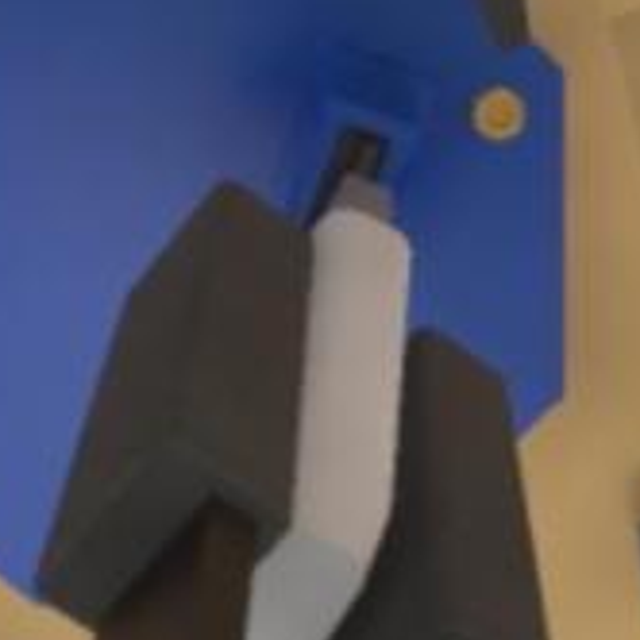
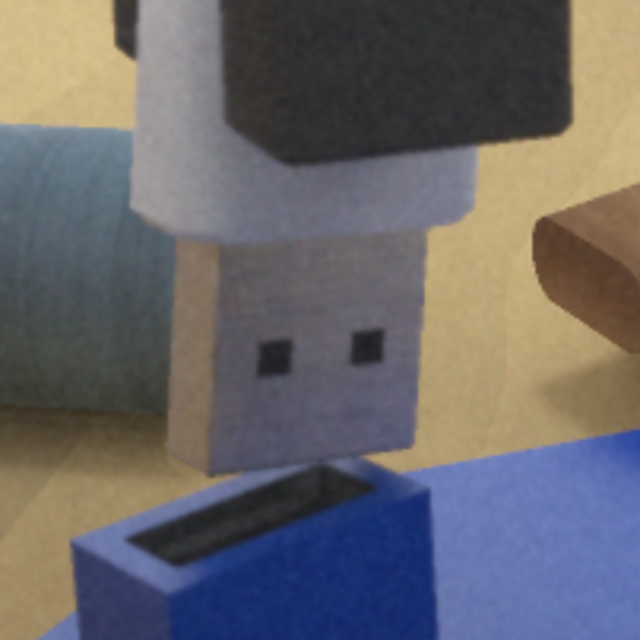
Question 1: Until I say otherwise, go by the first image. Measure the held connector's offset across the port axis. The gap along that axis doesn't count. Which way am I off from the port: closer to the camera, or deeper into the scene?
Deeper into the scene.
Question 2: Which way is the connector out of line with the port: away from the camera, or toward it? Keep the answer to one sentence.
It is out of line away from the camera.
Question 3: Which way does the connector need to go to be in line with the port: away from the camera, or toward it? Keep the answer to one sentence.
It needs to go toward the camera.
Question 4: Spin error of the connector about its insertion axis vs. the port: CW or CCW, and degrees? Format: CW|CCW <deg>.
CW 6.8
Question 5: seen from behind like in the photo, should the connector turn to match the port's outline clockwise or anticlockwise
anticlockwise
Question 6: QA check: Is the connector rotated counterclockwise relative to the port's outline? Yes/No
No
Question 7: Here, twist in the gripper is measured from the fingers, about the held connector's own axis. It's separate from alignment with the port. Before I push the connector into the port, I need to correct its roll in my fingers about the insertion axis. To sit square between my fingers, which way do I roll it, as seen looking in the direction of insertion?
Clockwise
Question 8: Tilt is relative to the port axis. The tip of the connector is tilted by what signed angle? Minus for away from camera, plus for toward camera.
+8.7°
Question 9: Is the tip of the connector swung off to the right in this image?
Yes.
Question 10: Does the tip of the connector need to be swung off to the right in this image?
No.
